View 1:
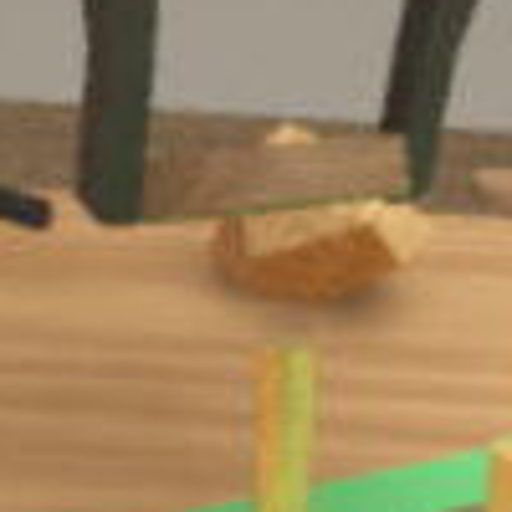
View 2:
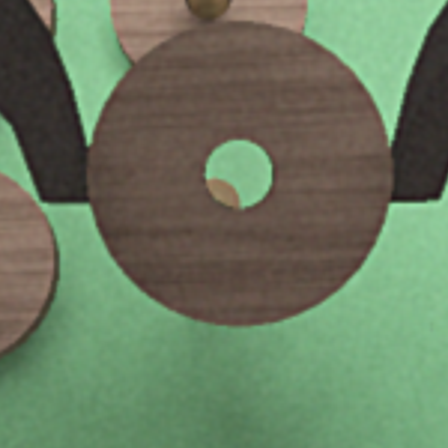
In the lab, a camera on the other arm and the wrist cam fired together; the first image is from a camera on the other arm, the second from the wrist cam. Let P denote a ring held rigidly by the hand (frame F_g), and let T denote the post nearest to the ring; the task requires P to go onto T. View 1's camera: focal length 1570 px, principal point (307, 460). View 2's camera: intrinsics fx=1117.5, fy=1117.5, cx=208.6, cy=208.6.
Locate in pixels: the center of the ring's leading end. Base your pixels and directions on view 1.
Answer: (266, 210)

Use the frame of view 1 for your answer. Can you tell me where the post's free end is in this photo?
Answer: (286, 342)

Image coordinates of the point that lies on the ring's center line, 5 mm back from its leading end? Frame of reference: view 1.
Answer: (261, 164)

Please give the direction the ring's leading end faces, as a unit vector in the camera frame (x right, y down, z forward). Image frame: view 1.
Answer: [0.11, 0.98, 0.14]

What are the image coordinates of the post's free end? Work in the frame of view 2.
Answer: (213, 204)

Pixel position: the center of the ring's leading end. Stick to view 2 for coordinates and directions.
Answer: (238, 173)

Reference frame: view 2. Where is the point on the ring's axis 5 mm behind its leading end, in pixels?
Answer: (239, 174)

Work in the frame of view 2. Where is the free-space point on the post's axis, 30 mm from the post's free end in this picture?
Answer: (206, 139)

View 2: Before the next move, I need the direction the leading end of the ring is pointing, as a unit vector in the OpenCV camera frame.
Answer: [0.01, -0.05, 1.00]

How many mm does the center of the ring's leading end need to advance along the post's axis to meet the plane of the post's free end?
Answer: 15 mm

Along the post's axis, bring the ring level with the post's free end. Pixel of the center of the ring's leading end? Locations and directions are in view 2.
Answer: (239, 203)

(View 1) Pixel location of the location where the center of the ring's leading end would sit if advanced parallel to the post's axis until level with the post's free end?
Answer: (263, 346)

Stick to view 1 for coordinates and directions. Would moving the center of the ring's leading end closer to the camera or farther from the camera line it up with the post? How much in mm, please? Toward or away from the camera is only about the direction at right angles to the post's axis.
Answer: farther, 2 mm

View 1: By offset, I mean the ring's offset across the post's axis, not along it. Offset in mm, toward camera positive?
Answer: 2 mm

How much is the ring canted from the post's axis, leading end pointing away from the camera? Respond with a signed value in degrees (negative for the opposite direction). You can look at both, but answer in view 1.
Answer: -12

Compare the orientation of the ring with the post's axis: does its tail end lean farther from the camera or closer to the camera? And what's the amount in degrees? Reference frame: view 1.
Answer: farther, 12°

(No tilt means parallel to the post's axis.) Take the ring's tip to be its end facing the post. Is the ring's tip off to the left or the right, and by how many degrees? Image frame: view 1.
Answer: The right, 8°
